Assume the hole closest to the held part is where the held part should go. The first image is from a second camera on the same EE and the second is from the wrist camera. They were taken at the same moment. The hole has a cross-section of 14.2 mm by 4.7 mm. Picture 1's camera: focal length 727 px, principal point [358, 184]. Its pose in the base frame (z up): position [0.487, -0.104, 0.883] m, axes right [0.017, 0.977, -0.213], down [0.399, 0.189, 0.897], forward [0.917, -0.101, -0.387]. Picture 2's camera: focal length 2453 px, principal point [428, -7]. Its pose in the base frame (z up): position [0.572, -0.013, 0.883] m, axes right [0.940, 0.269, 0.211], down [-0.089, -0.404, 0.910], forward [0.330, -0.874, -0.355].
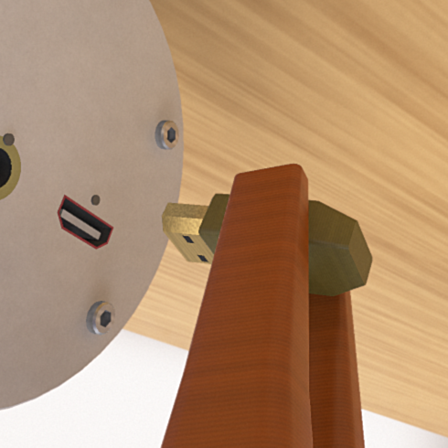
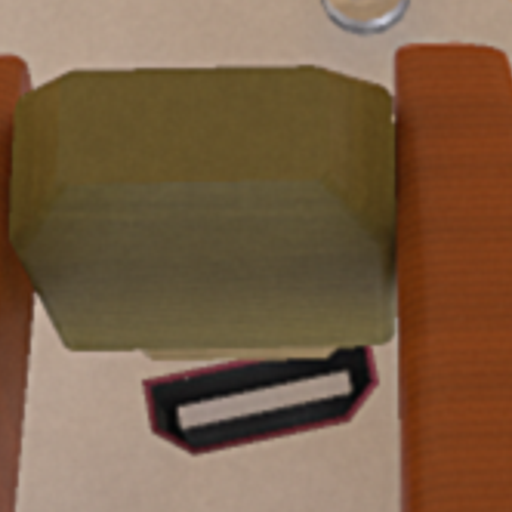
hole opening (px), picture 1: [84, 225]
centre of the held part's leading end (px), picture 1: [179, 235]
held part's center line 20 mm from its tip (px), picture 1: [283, 246]
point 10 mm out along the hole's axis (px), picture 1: [129, 230]
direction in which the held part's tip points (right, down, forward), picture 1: [-0.94, -0.06, 0.33]
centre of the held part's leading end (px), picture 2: [239, 321]
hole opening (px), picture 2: [263, 397]
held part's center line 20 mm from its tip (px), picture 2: [215, 216]
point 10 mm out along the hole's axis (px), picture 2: [252, 363]
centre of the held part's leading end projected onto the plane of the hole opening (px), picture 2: [264, 397]
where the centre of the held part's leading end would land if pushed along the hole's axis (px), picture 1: [85, 225]
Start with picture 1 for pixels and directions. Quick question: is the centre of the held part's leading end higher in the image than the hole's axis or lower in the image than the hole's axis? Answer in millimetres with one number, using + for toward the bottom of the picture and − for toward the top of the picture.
0.0
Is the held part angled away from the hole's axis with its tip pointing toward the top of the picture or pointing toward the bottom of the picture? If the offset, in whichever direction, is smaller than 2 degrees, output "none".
none
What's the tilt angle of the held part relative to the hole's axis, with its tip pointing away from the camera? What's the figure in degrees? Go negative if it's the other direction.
-2
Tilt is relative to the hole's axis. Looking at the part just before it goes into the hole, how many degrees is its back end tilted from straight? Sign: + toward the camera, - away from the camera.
-2°
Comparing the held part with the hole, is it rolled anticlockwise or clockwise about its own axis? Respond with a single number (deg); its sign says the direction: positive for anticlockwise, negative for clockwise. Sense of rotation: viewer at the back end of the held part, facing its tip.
-11
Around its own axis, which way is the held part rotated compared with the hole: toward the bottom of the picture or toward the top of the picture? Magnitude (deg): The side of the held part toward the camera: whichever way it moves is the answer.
up, 11 degrees
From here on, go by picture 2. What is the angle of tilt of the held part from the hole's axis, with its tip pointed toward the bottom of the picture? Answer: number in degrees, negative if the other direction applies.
1
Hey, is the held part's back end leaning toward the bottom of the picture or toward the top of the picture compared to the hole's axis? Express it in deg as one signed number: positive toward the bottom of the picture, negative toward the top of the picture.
-1
